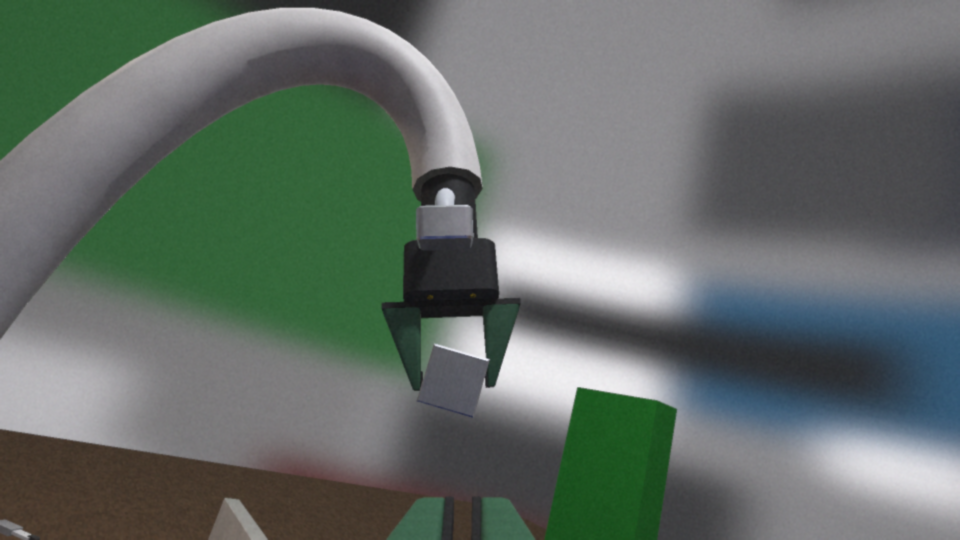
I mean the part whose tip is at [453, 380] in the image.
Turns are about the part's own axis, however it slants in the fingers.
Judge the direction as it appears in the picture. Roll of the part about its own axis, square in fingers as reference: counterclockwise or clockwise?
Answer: Clockwise
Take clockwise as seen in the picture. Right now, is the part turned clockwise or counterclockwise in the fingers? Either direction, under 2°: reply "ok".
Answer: Clockwise
